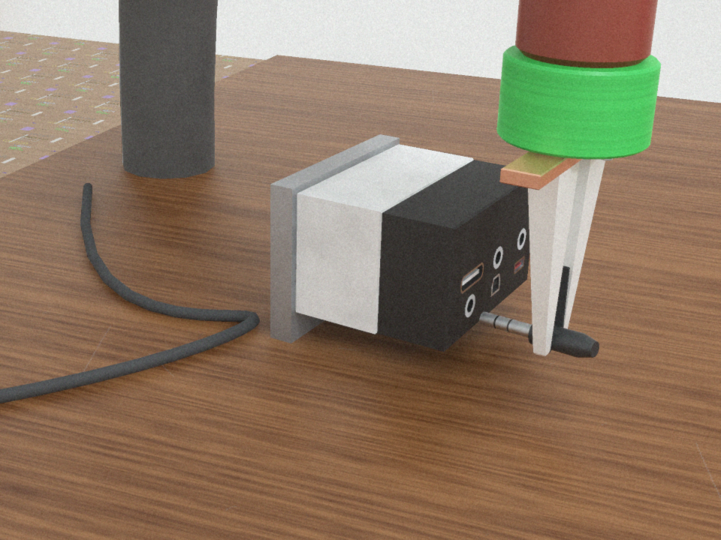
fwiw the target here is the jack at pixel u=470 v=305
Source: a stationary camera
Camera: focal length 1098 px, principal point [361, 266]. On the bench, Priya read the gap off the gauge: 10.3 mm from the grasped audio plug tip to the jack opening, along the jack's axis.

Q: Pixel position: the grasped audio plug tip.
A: [481, 317]
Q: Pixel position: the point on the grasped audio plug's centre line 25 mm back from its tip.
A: [525, 330]
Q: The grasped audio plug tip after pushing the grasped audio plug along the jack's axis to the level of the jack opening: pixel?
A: [462, 312]
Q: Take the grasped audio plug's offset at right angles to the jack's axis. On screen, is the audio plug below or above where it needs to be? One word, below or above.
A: below
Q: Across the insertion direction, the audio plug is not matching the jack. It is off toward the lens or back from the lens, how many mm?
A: Toward the lens, 8 mm.
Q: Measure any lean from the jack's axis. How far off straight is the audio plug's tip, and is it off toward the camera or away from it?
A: 13°, away from the camera
